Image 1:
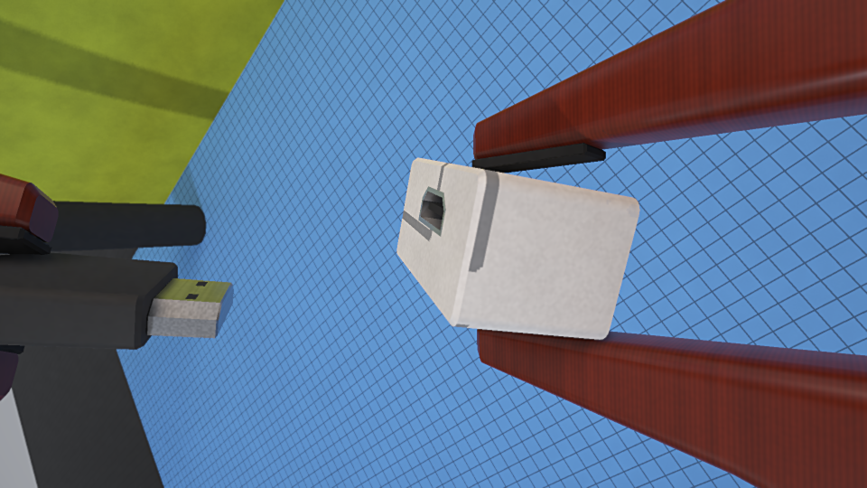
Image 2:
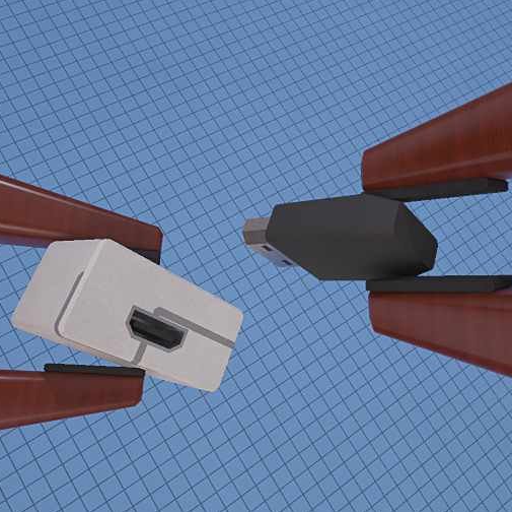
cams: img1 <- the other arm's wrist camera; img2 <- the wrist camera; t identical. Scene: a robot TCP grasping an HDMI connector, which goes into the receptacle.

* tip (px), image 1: [226, 306]
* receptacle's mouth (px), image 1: [432, 208]
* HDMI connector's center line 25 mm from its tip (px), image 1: [34, 294]
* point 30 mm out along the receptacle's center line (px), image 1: [246, 179]
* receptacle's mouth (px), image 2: [156, 331]
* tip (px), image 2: [265, 246]
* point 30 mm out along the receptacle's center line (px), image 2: [244, 344]
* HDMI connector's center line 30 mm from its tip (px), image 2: [393, 238]
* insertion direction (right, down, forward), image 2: [-0.77, 0.02, 0.63]
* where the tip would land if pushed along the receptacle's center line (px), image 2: [176, 248]
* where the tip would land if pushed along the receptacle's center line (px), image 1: [416, 323]
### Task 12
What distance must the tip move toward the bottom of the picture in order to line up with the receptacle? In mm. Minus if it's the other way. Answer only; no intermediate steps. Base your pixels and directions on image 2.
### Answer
19
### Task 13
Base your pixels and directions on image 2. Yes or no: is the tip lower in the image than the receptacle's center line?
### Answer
no
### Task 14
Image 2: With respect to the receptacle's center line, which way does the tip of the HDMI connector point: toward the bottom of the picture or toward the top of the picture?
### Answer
down
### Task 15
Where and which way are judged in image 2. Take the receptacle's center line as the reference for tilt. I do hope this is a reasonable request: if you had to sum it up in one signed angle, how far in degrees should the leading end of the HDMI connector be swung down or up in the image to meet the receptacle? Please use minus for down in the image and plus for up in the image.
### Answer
+2°
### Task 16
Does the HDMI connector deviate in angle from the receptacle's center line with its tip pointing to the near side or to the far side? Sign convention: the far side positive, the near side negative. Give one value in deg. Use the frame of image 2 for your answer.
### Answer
-1
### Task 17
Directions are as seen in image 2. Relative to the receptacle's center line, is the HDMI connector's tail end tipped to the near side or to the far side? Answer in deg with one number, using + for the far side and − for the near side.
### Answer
1
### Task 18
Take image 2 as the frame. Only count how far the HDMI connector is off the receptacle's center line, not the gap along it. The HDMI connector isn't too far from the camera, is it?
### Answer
Yes, it is.
